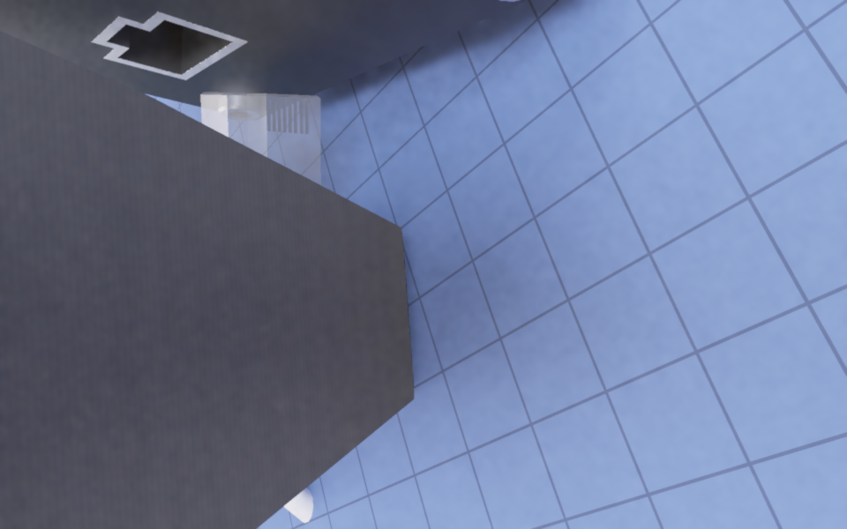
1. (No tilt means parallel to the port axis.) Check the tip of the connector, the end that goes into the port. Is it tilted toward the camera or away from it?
Toward the camera
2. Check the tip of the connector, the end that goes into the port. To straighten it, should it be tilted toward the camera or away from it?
Away from it
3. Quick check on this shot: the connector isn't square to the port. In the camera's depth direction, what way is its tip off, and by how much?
Toward the camera, 19°
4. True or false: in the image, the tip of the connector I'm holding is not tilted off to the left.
False
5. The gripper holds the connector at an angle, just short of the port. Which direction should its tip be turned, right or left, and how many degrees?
Right, 4 degrees
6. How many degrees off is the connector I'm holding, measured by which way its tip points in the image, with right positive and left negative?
-4°
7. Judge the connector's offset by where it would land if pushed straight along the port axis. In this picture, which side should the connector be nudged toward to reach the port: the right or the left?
It should be nudged toward the left.
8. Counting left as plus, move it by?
9 mm
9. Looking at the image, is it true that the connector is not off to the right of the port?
No
